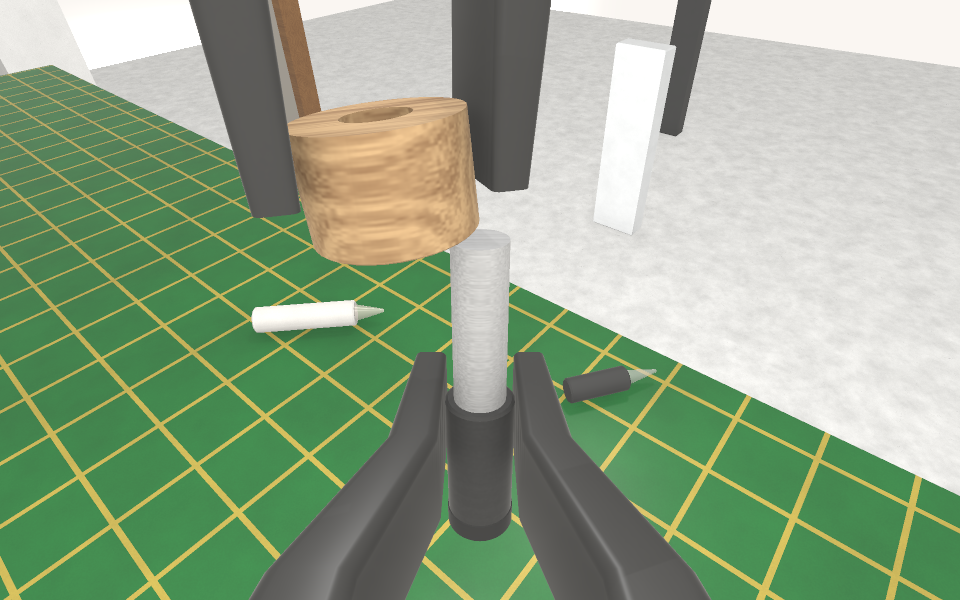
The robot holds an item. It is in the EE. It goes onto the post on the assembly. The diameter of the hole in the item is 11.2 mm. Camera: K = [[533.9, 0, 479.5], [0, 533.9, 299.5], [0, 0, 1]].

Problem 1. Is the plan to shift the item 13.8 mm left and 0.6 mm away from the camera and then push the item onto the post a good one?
Not yet. That move goes the wrong way. Swing the item's back end 6° right and 2° away from the camera, pivoting on its leading end. Shift the item 13.8 mm right and 0.6 mm away from the camera. Then guide it straight on.

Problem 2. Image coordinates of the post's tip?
(479, 239)

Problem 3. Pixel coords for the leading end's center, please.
(397, 229)

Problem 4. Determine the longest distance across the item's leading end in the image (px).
167 px

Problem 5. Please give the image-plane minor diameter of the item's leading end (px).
60 px

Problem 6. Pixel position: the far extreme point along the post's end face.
(477, 228)

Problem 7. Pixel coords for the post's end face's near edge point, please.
(482, 250)

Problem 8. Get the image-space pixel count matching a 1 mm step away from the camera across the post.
2.1

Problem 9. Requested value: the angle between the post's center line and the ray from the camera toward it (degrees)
70°

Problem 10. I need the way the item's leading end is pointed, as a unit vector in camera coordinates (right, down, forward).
[0.10, 0.87, 0.49]

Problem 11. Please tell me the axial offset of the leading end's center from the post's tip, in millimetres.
2.3 mm

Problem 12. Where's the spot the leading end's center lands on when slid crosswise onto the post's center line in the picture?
(479, 226)

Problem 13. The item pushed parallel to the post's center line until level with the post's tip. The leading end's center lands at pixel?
(398, 242)

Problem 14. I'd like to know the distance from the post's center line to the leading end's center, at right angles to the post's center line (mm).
13.8 mm

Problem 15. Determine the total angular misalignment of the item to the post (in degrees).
6°
